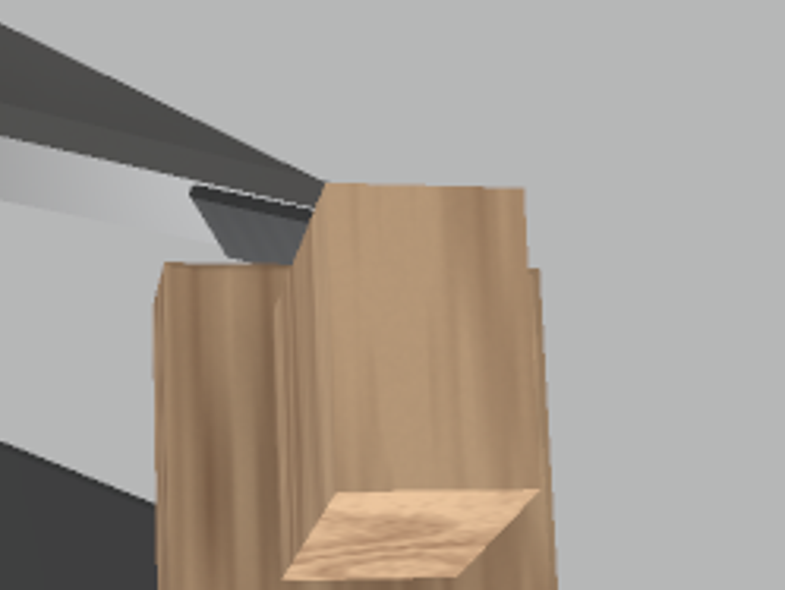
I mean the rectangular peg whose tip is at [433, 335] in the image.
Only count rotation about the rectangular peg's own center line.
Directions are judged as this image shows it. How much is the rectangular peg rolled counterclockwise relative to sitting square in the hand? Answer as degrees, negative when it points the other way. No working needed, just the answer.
+19
